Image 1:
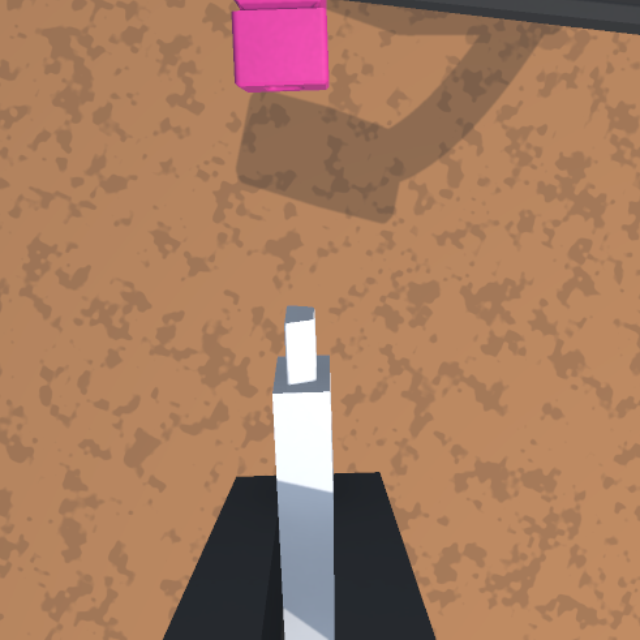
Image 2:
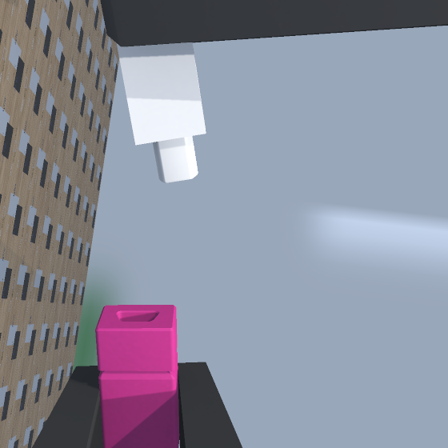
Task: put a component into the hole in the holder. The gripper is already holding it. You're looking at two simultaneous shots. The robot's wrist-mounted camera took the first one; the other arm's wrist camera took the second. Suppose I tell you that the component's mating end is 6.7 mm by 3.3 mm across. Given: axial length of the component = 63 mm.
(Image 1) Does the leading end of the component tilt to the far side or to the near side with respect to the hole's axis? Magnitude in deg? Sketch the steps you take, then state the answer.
Leading end at [299, 313]
30 mm back along its center line: [309, 548]
If it were straight, that would be at [309, 566]
The difference has a component of 15.0 px to the far side
At about 3.55 px/mm, that's 15.0 / 3.55 = 4.2 mm
Its tail end leans asin(4.2 / 30) = 8° that way, so its leading end points to the near side
Answer: 8° to the near side

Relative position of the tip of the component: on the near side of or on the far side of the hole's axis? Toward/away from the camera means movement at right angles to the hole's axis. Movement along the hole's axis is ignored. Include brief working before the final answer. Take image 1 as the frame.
Image 1: leading end at [299, 313], hole at [284, 88]
Image 2: leading end at [178, 179], hole at [137, 316]
Let g be the gap along the axis, d the offset away from image 1's camera, and s the offset to the right in image 1
s ≈ 0.7 mm
In image 1 it looks 25.2 mm out along the axis: 1.0 g + 0.06 d = 25.2
In image 2 it looks 8.0 mm across the axis (right is positive): -0.99 d - 0.16 s = 8.0
Solving: g = 25.7 mm, d = -8.2 mm
Answer: Near side

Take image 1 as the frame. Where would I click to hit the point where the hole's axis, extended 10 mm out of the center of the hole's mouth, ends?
[288, 172]

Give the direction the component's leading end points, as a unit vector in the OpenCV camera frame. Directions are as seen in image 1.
[-0.03, -0.97, -0.26]

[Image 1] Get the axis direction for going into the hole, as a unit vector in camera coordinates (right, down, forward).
[-0.03, -0.99, -0.12]

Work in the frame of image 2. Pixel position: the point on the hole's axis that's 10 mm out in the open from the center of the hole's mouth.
[134, 264]

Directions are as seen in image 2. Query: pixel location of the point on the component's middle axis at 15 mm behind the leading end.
[163, 89]

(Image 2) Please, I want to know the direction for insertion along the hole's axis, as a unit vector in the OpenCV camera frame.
[0.03, 0.96, 0.29]

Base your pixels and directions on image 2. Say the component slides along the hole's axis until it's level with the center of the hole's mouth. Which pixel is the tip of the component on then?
[181, 318]

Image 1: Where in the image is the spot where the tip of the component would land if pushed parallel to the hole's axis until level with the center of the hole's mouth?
[290, 83]
